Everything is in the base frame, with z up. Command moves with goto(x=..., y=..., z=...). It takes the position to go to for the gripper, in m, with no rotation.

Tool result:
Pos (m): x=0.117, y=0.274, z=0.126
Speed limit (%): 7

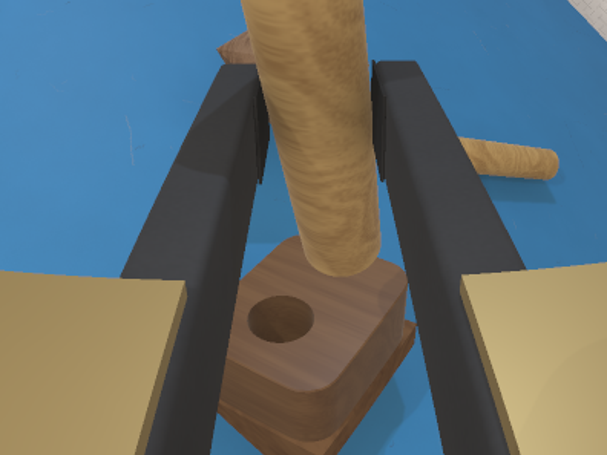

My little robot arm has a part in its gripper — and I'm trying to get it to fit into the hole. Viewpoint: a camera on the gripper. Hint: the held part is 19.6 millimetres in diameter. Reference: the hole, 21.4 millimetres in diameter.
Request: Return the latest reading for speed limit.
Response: 7%
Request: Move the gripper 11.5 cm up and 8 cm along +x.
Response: goto(x=0.197, y=0.274, z=0.241)
